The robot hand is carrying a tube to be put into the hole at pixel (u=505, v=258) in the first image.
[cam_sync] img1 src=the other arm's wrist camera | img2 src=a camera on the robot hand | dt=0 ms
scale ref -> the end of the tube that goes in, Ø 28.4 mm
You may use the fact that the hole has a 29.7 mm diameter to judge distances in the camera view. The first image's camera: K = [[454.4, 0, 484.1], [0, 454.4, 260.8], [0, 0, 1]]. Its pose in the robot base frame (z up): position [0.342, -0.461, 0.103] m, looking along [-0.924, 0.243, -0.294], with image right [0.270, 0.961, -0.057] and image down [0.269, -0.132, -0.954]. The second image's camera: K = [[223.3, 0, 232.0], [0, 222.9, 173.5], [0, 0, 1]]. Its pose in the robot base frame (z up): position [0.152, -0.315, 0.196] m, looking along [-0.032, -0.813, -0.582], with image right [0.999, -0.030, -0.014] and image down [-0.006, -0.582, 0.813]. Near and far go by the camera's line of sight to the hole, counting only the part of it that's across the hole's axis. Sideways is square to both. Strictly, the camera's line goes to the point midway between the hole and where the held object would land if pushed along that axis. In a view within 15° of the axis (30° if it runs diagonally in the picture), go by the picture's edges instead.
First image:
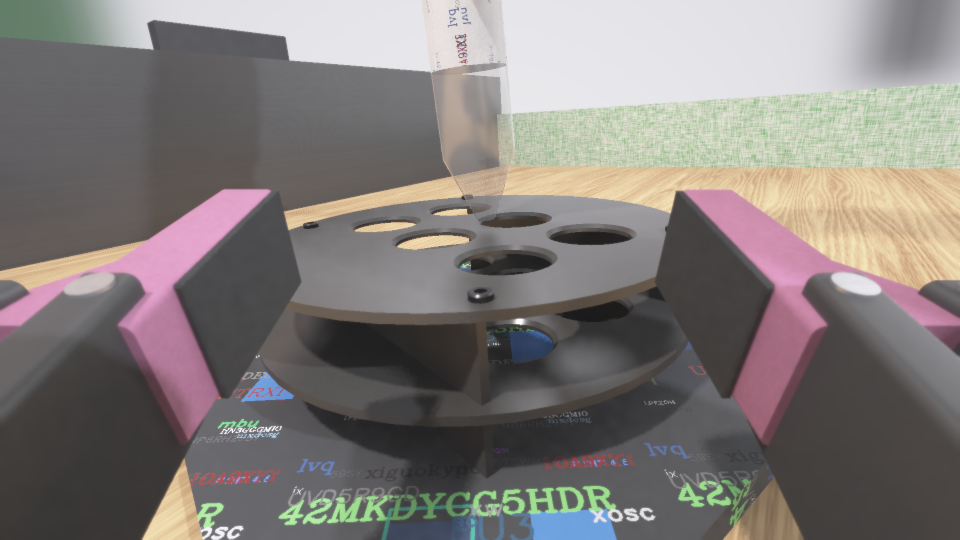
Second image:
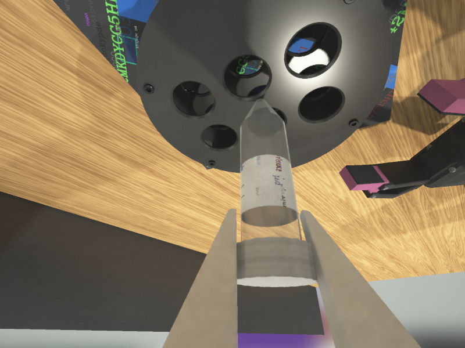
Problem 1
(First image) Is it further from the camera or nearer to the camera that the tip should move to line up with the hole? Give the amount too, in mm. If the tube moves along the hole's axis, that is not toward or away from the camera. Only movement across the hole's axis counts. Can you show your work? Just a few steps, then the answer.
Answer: The first image: tip at x=486, y=219, hole at x=505, y=258
The second image: tip at x=260, y=102, hole at x=320, y=106
Let g be the gap along the axis, d the offset away from the first image's camera, and s the offset to the right in the first image
s ≈ -5.9 mm
In the first image it looks 16.3 mm out along the axis: 0.96 g + 0.29 d + 0.01 s = 16.3
In the second image it looks -18.3 mm out along the axis: 0.67 g - 0.53 d - 0.52 s = -18.3
Solving: g = 3.5 mm, d = 44.8 mm
So: Nearer, 44.8 mm
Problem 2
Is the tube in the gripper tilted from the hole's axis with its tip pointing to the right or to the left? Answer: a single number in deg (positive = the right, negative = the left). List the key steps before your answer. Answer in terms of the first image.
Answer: Tip at x=486, y=219
50 mm back along its center line: x=471, y=88
If it were straight, that would be at x=478, y=87
The difference has a component of 7.4 px to the left
At about 2.68 px/mm, that's 7.4 / 2.68 = 2.8 mm
Its rear end leans asin(2.8 / 50) = 3° that way, so its tip points to the right
So: 3
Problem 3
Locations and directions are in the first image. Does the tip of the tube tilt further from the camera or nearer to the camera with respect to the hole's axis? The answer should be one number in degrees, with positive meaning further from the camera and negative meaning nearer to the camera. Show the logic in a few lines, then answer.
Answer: If it were straight, the tube would be seen about 78° from end-on
It's seen about 78° from end-on
Its rear end leans 78 - 78 = 0°
So: 0
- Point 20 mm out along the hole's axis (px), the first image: x=502, y=195
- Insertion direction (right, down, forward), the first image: [0.06, 0.95, 0.29]
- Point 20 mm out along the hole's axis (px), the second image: x=327, y=125
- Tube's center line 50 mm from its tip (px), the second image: x=264, y=160
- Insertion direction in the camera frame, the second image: [0.01, -0.81, 0.58]
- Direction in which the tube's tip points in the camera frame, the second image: [0.02, -0.84, 0.54]
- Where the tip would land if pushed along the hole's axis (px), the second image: x=260, y=99
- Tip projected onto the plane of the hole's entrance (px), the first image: x=486, y=227
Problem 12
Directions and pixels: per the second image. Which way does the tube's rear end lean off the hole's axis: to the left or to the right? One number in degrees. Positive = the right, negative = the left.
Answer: -1
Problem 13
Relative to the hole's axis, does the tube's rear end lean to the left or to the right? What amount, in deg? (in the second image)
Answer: Left, 1°
